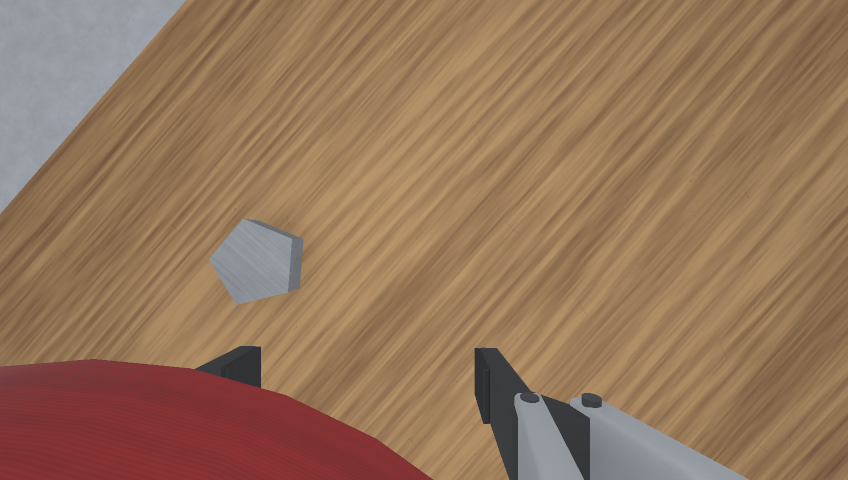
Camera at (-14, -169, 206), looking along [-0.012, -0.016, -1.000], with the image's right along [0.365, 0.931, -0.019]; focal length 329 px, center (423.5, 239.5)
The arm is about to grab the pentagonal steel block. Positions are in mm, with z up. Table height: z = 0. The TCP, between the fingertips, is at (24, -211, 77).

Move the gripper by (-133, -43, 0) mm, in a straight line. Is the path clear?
Yes
